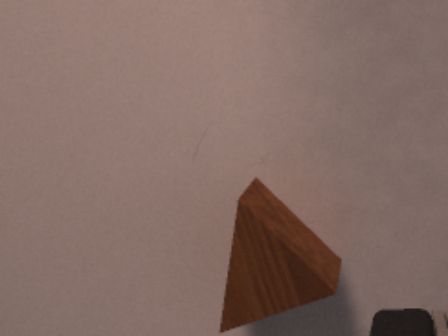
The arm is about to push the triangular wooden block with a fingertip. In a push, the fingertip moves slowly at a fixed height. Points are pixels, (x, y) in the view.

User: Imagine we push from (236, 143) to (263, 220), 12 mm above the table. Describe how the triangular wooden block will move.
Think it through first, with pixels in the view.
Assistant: In the view, it goes mostly down.
The center of mass is at (272, 258). Projected to the push's height, it's at (275, 252).
The push's line passes through the center of mass.
Pushing down, through the center of mass, slides it with almost no turn.
Answer: It slides along with almost no turn.
